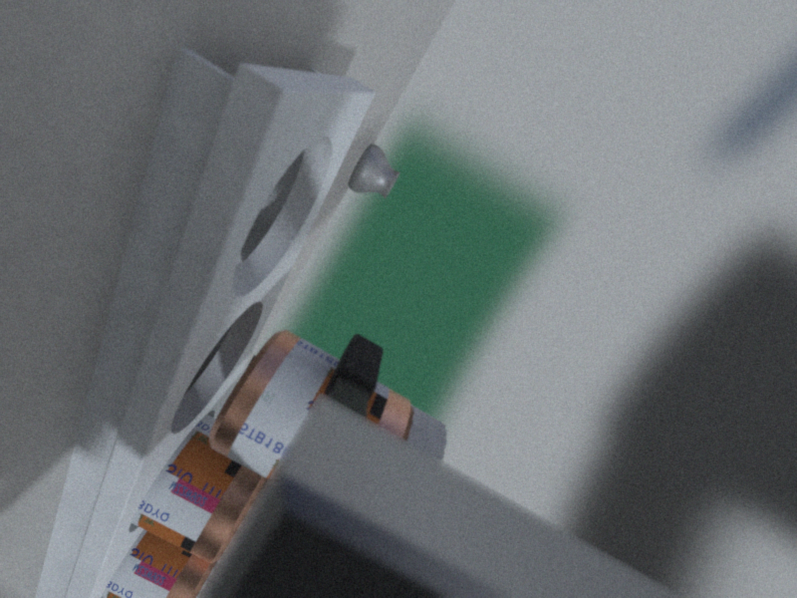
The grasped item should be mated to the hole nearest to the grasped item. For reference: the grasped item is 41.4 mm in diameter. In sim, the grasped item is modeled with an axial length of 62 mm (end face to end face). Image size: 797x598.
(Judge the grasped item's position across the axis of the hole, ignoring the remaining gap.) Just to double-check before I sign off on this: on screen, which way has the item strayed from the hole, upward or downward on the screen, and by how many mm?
Downward, 1.2 mm
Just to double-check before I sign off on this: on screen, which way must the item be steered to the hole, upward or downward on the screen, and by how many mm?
Upward, 1.2 mm
